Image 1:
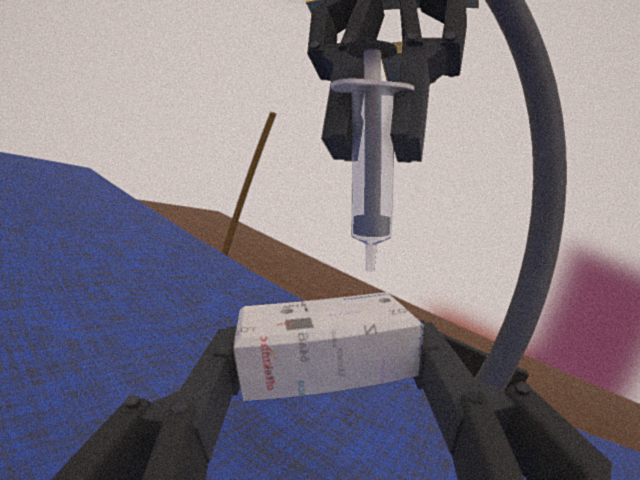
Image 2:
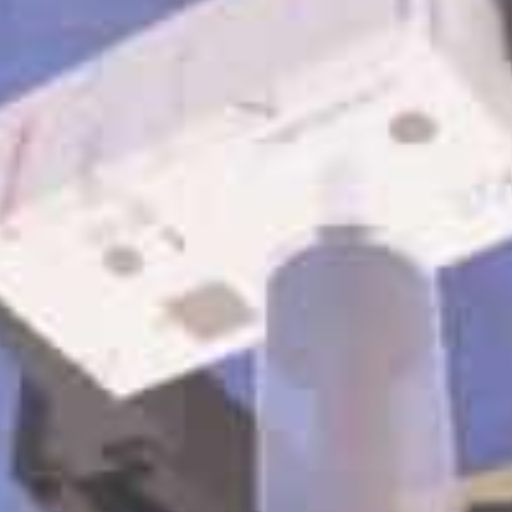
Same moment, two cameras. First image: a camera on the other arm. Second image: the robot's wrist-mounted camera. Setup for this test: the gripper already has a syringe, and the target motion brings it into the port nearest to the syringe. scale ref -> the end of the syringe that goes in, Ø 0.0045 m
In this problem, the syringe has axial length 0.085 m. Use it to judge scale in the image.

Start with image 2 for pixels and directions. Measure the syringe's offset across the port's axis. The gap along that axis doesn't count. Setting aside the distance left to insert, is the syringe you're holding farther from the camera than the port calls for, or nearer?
Nearer
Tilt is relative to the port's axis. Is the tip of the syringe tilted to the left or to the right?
The tip is tilted to the left.
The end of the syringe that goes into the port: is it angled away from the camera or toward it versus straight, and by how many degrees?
Toward the camera, 2°
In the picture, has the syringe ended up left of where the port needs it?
Yes
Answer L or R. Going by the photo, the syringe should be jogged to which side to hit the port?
R
